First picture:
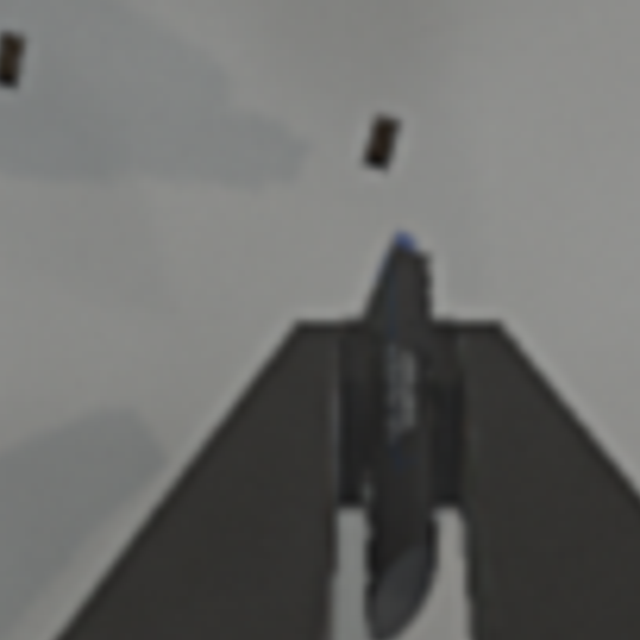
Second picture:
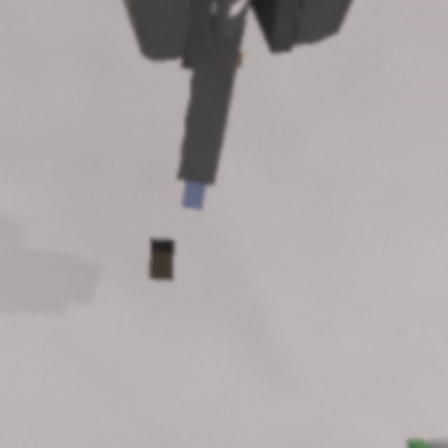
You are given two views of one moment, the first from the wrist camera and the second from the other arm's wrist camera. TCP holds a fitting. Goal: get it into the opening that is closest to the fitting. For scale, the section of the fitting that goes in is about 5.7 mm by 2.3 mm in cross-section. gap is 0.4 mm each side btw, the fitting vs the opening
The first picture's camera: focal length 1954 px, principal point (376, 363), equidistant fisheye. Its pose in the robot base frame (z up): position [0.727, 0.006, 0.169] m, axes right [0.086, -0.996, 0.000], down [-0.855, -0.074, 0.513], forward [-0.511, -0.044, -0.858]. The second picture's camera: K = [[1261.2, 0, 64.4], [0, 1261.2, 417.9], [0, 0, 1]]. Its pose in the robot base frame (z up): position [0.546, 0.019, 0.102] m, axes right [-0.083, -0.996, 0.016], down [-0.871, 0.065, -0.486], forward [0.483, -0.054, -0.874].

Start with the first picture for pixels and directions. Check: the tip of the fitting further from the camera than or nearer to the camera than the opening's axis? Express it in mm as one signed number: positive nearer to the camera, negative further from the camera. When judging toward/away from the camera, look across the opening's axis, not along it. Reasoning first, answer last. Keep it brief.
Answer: The first picture: tip at (395, 255), opening at (381, 143)
The second picture: tip at (195, 190), opening at (162, 259)
Let g be the gap along the axis, d the offset away from the first picture's camera, and s the offset to the right in the first picture
s ≈ 1.3 mm
In the first picture it looks 11.5 mm out along the axis: 0.41 g + 0.91 d - 0.01 s = 11.5
In the second picture it looks 8.1 mm out along the axis: 0.6 g - 0.76 d + 0.26 s = 8.1
Solving: g = 18.4 mm, d = 4.3 mm
Answer: -4.3
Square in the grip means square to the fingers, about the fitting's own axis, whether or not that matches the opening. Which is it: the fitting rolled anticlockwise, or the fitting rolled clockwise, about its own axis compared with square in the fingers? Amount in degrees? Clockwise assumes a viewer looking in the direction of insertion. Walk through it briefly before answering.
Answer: Across its tip, its midline runs from (385, 251) to (406, 259)
Square in the fingers, that would run from (384, 255) to (406, 255)
So it's rolled about 22° clockwise
Answer: Clockwise, 22°
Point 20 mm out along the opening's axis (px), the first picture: (382, 225)
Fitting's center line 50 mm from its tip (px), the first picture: (400, 544)
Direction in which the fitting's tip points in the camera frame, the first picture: [0.00, -0.51, 0.86]
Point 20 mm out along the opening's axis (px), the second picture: (176, 152)
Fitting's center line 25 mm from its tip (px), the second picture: (224, 18)
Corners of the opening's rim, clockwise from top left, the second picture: (150, 237), (175, 239), (173, 281), (148, 279)
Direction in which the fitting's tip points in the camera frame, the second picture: [-0.02, 0.49, 0.87]
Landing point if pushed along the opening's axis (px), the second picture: (180, 285)
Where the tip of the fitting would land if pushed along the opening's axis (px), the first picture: (394, 178)
